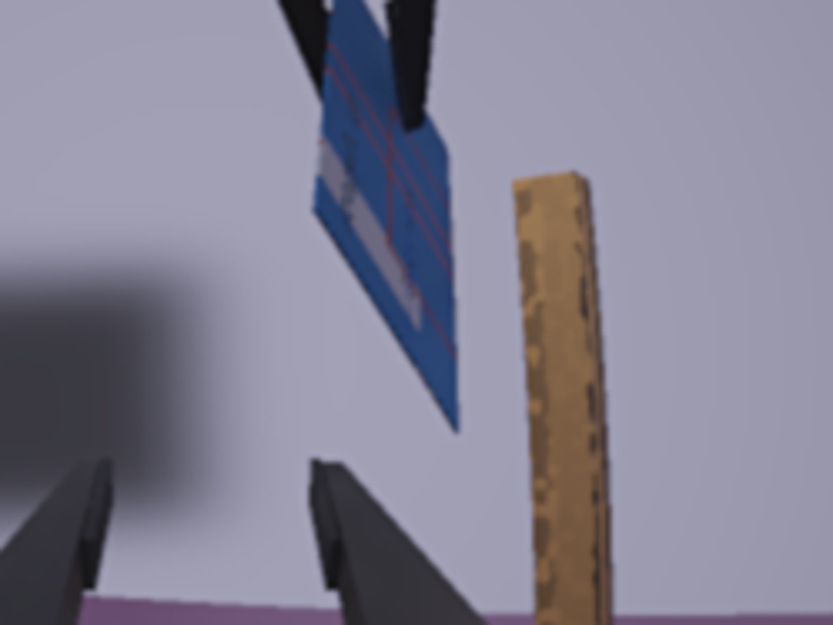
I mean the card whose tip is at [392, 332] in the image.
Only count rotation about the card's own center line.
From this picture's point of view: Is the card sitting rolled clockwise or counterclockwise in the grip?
counterclockwise

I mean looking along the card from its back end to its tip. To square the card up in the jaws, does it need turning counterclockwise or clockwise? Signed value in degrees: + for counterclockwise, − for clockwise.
19

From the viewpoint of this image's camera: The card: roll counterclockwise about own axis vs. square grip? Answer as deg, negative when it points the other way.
19

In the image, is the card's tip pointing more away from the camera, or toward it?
toward
